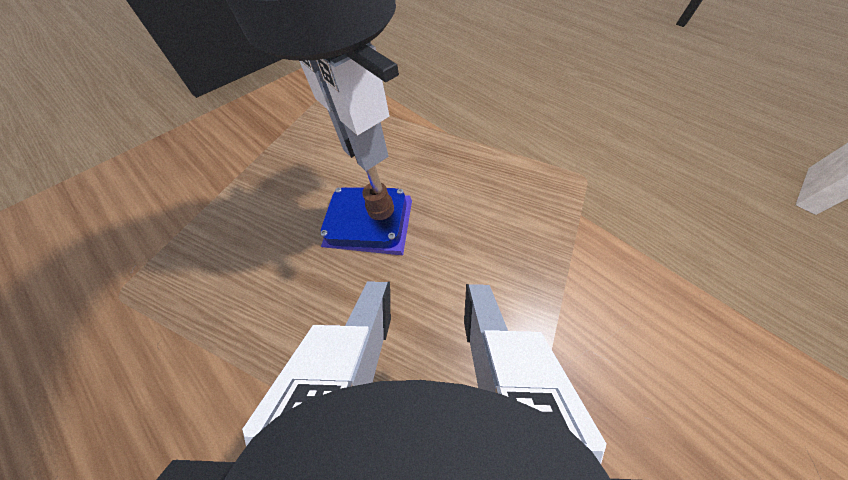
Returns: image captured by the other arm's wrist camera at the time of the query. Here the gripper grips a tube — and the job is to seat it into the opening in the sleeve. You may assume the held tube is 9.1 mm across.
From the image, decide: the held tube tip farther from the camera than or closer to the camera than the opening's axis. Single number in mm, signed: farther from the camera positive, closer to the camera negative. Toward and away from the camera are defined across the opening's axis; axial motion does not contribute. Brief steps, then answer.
Tip at (377, 189), opening at (374, 190)
Gap along the axis ≈ 1.9 mm
Pushed straight in, it lands at (378, 191)
Its miss has a component of 1.4 px closer to the camera
Scale that way ≈ 0.8 px/mm
Offset = 1.4 / 0.8 = 1.7 mm
Final answer: -1.7

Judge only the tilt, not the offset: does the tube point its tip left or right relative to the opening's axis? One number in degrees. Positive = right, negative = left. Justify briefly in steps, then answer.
Tip at (377, 189)
20 mm back along its center line: (372, 174)
If it were straight, that would be at (372, 174)
The difference has a component of 0.1 px left
At about 1.16 px/mm, that's 0.1 / 1.16 = 0.1 mm
Its tail end leans asin(0.1 / 20) = 0° that way
Final answer: 0

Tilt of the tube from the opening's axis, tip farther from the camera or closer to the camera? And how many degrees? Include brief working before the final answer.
If it were straight, the tube would be seen about 43° from end-on
It's seen about 43° from end-on
Its tail end leans 43 - 43 = 0°
Final answer: 0 degrees
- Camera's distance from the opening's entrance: 28.5 cm
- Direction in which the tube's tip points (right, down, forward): [0.09, 0.52, 0.85]
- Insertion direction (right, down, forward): [0.09, 0.52, 0.85]
